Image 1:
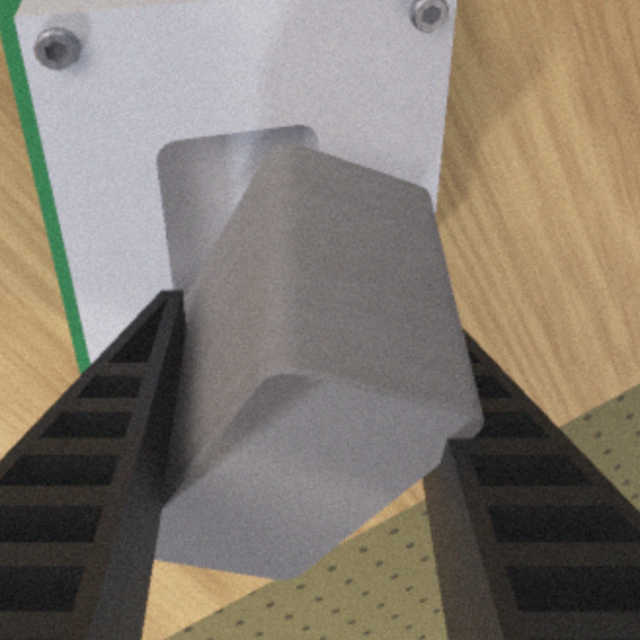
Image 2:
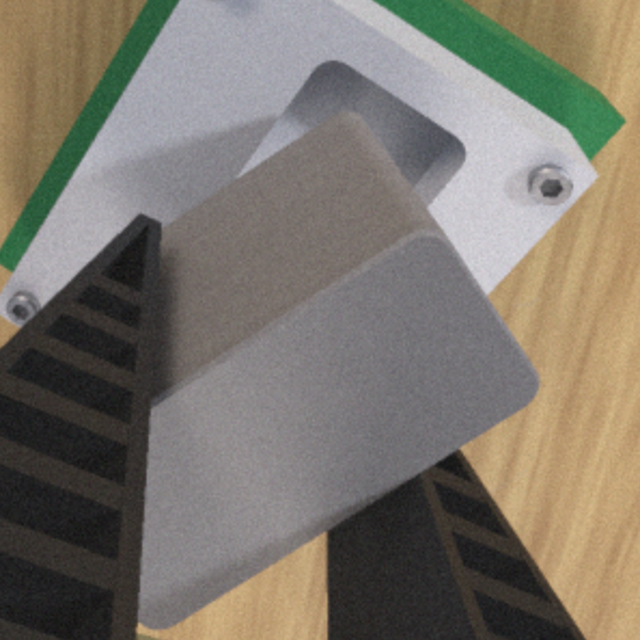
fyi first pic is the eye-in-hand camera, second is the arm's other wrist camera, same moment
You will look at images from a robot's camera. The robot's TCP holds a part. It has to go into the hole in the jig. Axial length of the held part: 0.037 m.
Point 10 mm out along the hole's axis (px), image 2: [298, 258]

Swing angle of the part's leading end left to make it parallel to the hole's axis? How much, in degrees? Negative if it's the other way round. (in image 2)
-15.0

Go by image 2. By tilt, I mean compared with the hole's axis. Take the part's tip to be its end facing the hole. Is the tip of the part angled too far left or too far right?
Too far left

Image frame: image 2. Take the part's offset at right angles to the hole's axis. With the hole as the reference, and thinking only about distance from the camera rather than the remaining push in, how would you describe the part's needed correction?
Closer to the camera

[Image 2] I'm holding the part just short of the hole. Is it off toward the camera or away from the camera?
It's off away from the camera.
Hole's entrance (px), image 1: [246, 259]
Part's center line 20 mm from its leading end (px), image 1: [285, 374]

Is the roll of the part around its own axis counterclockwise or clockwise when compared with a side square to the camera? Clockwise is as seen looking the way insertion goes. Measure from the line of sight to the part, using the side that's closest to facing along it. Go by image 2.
Counterclockwise
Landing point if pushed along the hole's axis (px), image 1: [275, 232]
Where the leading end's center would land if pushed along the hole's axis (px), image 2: [259, 230]
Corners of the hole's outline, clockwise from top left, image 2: [327, 51], [476, 149], [284, 376], [154, 292]
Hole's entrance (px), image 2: [304, 226]

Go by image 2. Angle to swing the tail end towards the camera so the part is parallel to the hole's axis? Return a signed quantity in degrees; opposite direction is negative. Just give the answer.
-4.1
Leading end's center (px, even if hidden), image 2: [250, 264]
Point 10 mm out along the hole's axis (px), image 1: [254, 296]
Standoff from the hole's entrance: 10.7 mm

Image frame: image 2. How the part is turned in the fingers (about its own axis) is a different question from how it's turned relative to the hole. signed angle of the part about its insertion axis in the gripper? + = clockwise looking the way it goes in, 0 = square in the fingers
+24.2°

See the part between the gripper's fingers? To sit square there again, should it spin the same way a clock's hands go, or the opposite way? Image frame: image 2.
It should spin the opposite way to a clock's hands, by 24.2°.
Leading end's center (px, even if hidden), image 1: [286, 269]

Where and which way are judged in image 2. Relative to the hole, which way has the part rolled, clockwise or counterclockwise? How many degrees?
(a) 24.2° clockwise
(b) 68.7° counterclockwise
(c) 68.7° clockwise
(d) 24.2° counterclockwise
a

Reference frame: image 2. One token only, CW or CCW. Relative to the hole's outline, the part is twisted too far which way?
CW

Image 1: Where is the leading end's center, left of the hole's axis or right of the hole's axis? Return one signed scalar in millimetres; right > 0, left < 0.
6.8
